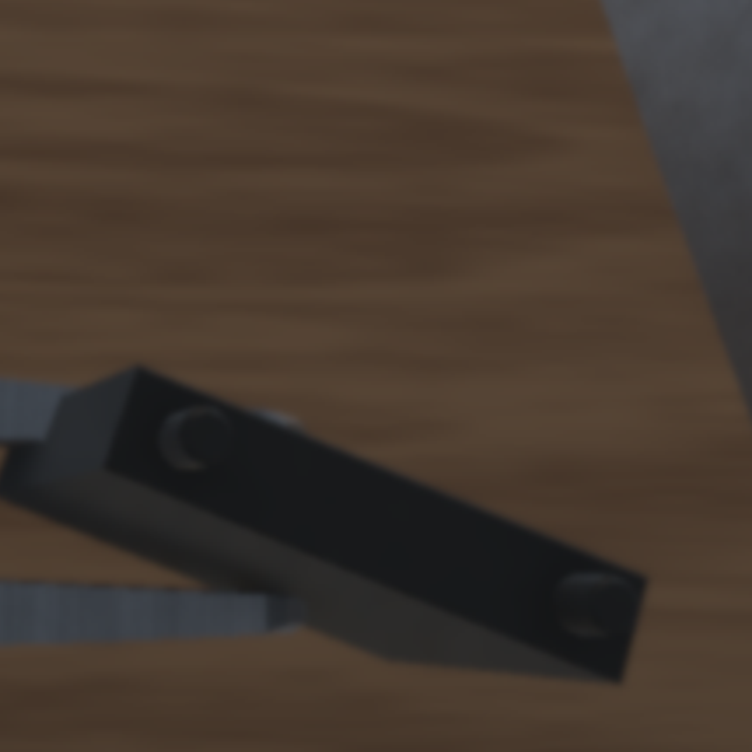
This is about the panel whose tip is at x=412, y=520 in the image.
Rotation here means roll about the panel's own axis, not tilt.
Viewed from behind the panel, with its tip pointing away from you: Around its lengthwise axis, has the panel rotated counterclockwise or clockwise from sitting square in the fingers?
counterclockwise
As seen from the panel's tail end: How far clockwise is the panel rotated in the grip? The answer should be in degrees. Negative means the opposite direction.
-19
